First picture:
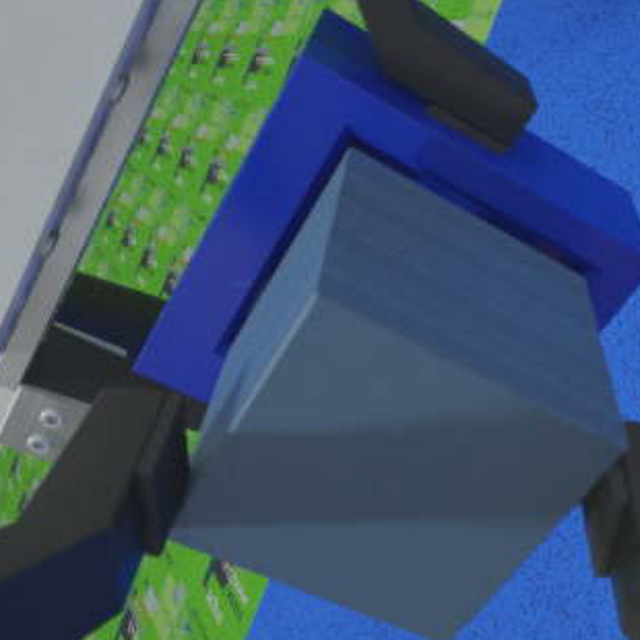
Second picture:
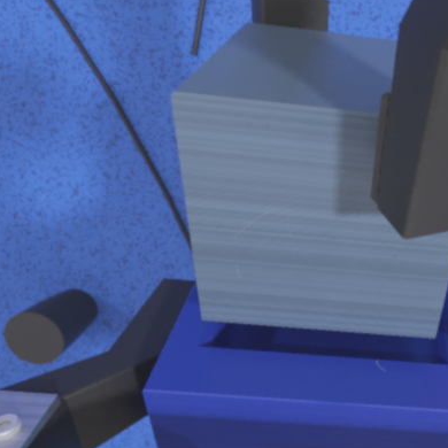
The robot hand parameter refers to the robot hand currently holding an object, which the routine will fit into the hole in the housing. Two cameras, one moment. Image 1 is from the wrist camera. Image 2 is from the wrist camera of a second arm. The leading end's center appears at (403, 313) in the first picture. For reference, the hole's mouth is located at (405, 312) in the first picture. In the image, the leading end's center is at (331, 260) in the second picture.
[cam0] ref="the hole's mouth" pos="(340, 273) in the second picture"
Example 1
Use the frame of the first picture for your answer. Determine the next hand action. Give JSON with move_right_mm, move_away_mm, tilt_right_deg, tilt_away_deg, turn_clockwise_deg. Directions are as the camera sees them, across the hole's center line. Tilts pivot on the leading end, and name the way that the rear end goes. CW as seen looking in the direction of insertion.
{"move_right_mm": 0.4, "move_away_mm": 3.1, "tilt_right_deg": 0, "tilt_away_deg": 0, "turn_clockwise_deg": 0}

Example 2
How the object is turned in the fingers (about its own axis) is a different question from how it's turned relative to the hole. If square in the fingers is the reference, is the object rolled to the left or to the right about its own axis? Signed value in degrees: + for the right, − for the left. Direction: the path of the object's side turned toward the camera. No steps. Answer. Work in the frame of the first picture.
26.3
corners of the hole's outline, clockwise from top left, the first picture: (351, 137), (591, 273), (449, 453), (225, 349)
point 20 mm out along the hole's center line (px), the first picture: (401, 372)
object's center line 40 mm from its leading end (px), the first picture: (393, 454)
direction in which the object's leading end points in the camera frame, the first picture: [-0.04, -0.52, 0.86]
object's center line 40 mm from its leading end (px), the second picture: (340, 107)
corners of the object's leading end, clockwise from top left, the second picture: (253, 201), (421, 217), (434, 340), (202, 322)
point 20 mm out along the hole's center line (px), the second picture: (345, 208)
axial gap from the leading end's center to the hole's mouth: 5.4 mm
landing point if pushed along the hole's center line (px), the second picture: (330, 277)
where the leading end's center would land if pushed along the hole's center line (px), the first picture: (404, 298)

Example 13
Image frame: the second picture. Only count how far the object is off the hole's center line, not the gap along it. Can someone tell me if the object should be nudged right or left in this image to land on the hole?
It should be nudged right.
